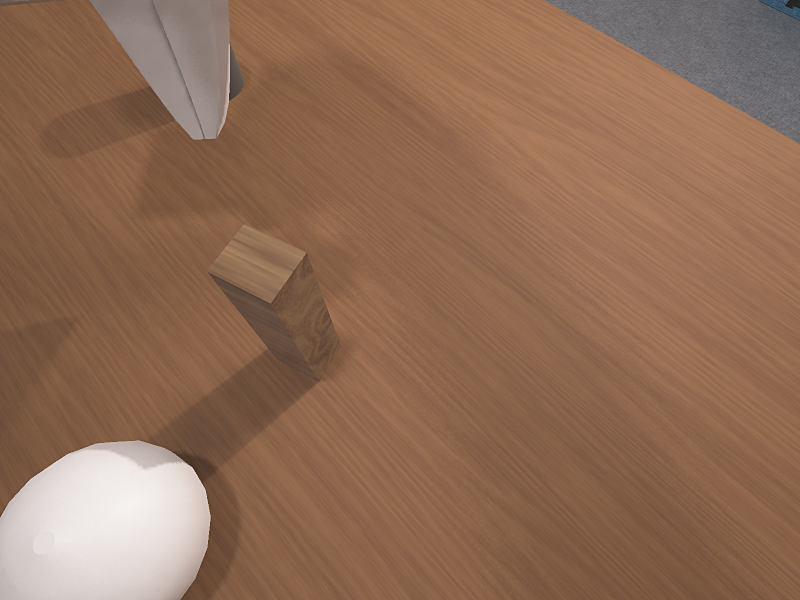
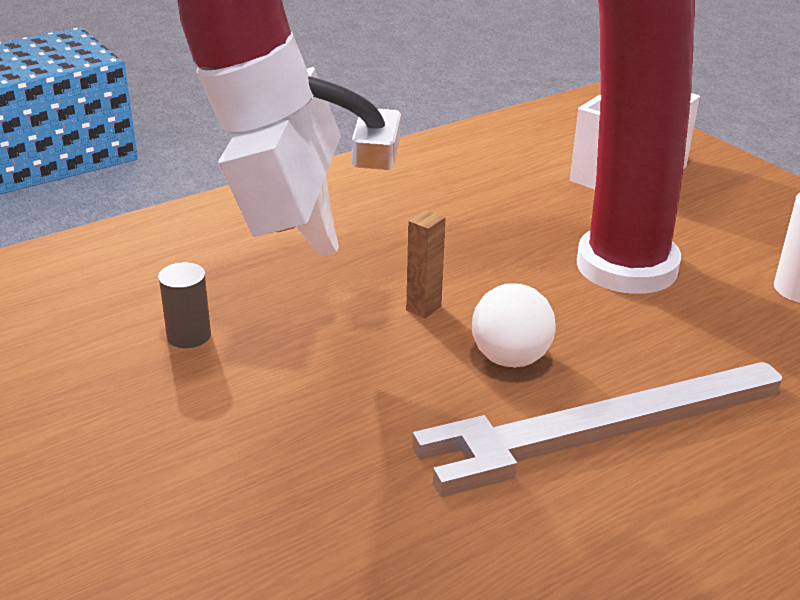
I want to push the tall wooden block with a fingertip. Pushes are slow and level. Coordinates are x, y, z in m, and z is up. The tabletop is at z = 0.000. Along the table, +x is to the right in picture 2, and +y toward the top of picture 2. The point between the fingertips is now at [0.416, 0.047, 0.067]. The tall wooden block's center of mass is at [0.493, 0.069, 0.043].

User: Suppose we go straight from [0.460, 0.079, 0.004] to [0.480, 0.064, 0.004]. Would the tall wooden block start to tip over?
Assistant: No.
